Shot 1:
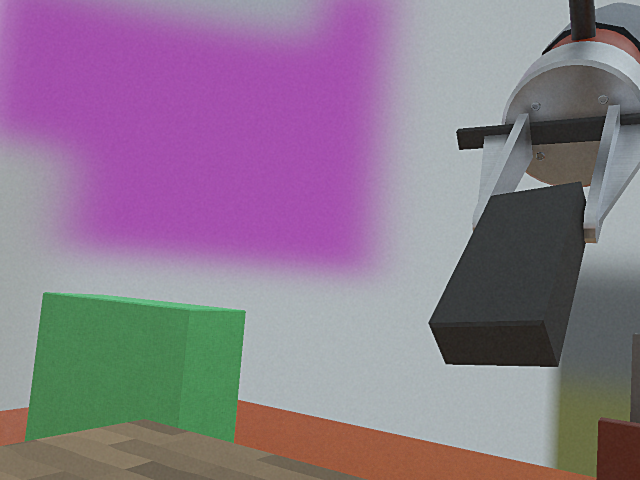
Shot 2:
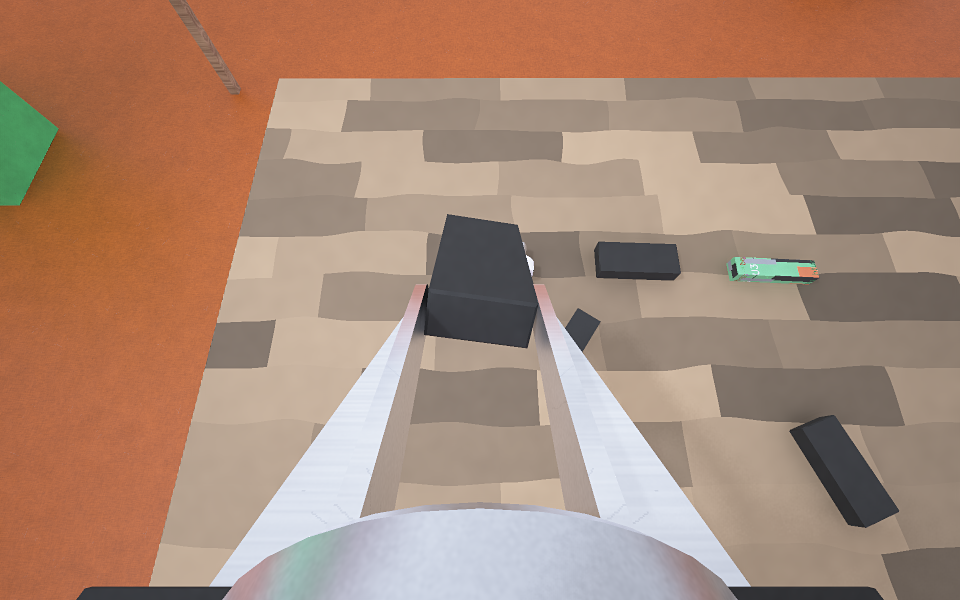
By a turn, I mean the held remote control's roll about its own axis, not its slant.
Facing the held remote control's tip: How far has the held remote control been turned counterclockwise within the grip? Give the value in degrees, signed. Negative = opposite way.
9
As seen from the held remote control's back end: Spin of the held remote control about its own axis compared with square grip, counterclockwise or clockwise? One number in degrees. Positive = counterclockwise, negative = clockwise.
-9
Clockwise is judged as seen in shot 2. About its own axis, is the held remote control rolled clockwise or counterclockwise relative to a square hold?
Clockwise
